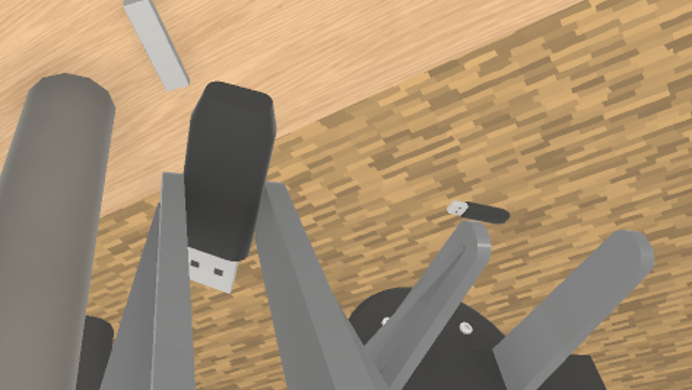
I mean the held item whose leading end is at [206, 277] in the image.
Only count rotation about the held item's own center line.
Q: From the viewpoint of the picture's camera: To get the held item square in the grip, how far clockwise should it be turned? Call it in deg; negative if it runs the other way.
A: -18
